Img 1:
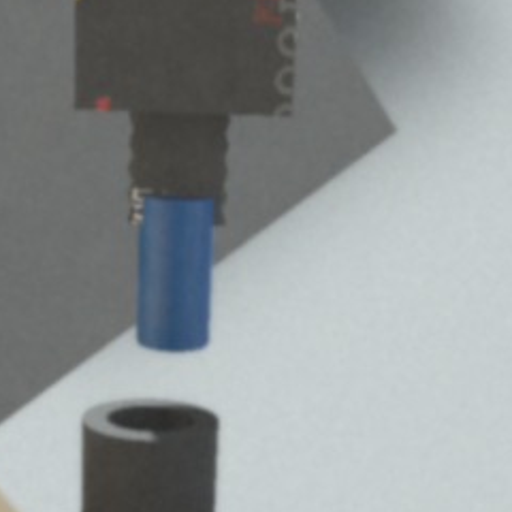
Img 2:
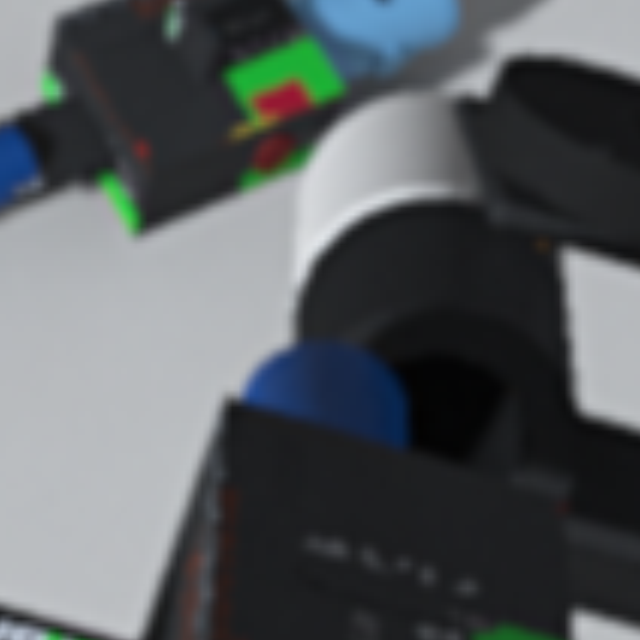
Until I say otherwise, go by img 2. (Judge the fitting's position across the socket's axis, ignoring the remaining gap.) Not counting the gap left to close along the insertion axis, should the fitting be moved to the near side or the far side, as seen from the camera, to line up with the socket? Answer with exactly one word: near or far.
far
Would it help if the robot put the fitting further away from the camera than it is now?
Yes
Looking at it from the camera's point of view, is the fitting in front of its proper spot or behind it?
front
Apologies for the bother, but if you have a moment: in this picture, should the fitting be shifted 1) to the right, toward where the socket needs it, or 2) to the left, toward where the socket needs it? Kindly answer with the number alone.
1
